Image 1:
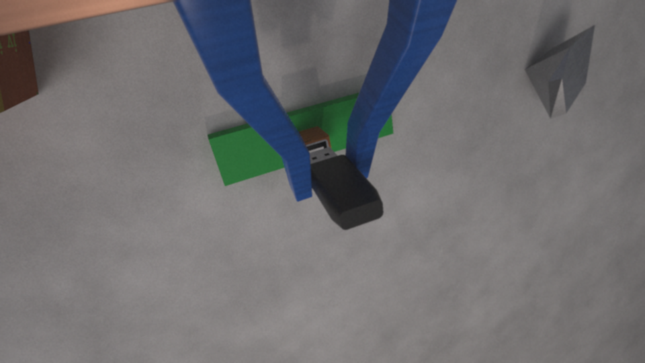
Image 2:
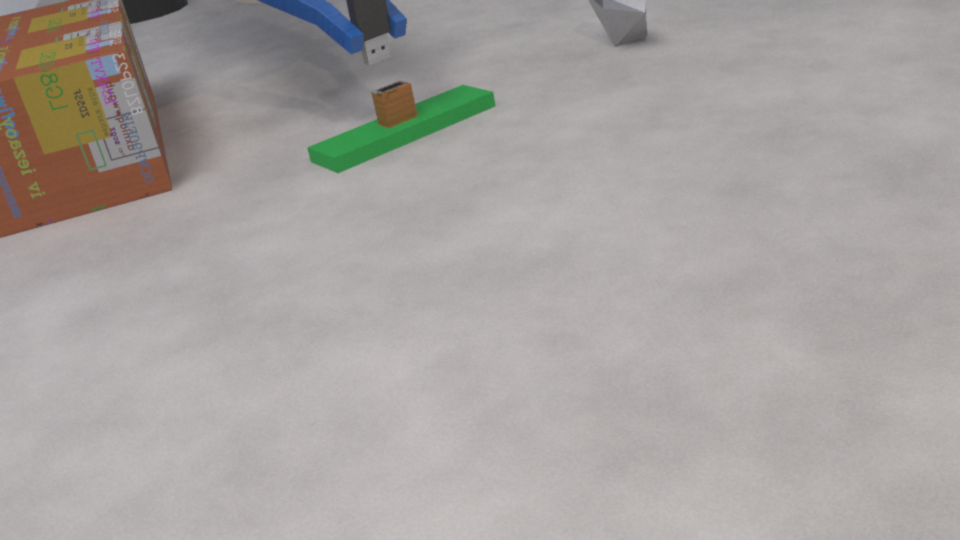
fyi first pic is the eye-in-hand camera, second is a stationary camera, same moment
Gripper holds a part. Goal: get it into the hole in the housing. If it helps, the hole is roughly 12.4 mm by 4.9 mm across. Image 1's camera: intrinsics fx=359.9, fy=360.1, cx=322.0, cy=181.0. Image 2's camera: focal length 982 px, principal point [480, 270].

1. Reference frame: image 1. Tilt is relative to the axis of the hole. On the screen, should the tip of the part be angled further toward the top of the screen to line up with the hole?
No

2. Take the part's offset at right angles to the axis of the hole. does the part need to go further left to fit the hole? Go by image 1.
no

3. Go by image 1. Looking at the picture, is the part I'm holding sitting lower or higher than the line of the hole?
higher

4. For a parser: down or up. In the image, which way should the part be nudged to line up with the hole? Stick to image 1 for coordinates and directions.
down

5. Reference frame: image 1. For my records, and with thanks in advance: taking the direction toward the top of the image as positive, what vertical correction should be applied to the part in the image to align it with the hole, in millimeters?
-2.0 mm
